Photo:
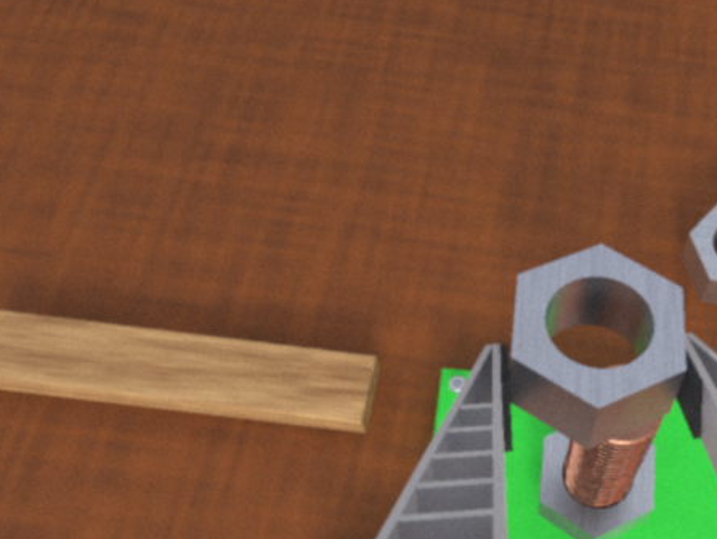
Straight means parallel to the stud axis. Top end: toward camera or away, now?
away
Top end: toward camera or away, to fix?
toward
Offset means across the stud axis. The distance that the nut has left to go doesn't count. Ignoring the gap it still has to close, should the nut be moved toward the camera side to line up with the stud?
No
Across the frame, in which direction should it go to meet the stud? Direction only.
right
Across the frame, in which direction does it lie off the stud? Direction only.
left
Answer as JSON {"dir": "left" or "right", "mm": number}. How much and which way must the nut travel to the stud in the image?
{"dir": "right", "mm": 8.6}
